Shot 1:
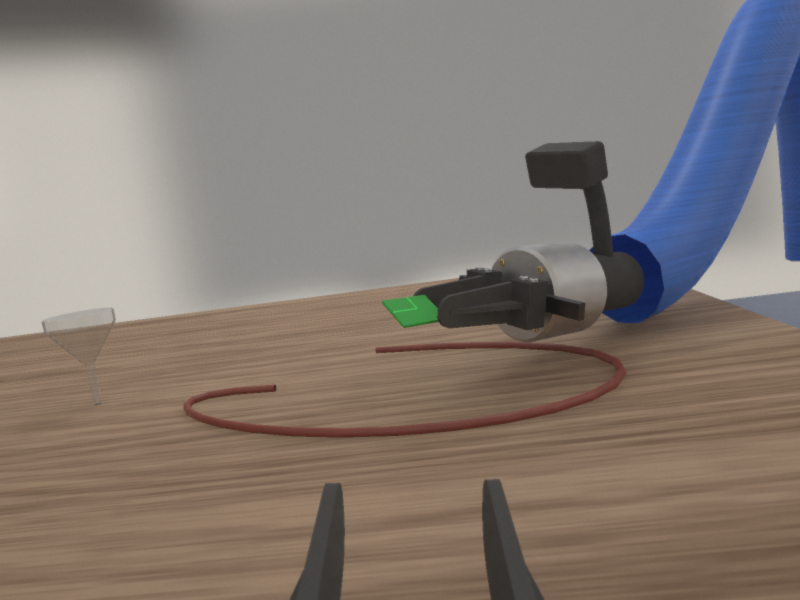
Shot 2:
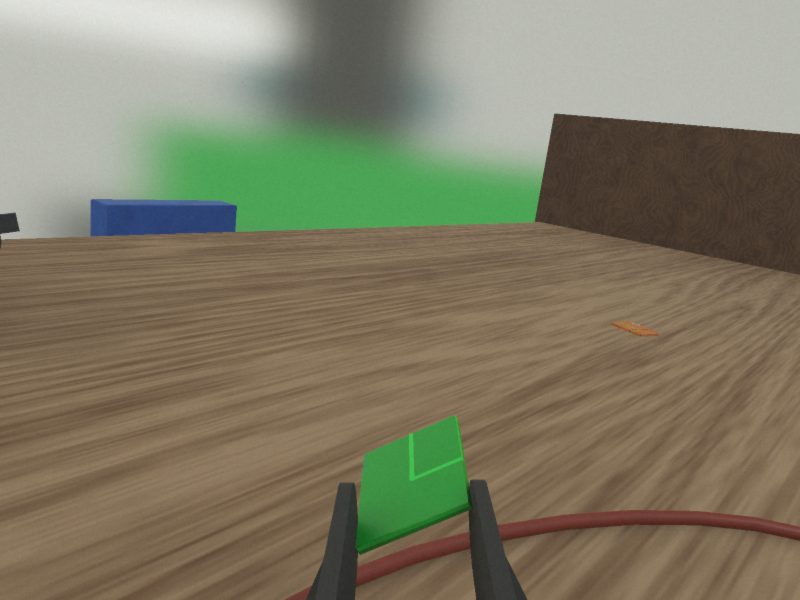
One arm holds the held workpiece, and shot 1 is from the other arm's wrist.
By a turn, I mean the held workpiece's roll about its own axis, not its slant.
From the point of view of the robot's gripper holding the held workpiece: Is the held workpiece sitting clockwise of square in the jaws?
No
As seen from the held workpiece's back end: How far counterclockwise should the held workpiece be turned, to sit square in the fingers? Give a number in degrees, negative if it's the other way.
-25
